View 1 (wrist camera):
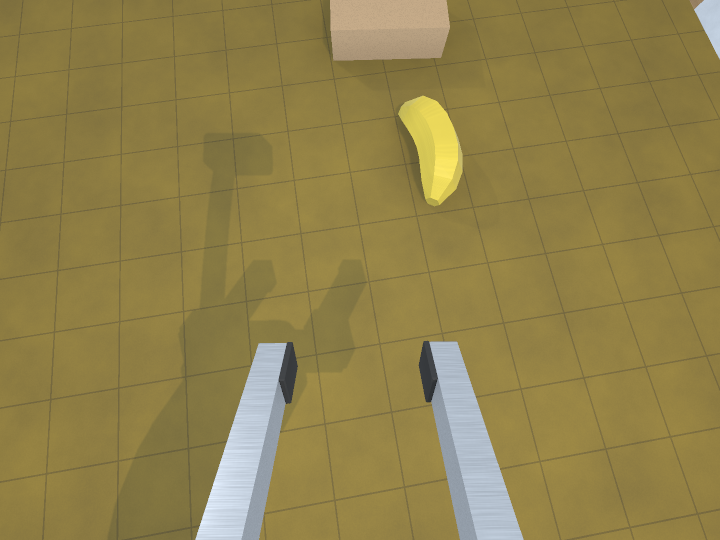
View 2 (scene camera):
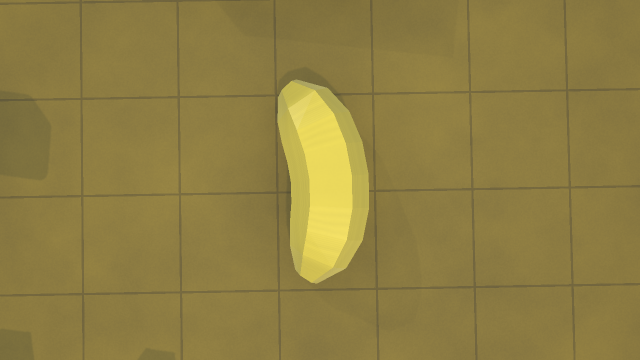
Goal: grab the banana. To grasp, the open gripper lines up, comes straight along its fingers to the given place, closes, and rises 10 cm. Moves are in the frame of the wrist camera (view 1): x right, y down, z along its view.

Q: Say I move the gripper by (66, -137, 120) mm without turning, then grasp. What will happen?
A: It's held firmly, and lifts cleanly.

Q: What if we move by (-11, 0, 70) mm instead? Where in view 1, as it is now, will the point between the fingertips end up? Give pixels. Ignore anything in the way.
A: (342, 323)

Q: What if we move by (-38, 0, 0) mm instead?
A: (267, 353)

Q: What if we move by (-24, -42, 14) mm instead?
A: (306, 253)

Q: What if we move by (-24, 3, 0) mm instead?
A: (300, 360)

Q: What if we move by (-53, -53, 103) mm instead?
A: (289, 245)

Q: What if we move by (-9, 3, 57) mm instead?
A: (343, 332)

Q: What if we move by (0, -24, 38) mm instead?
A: (358, 289)

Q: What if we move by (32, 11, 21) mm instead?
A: (424, 363)
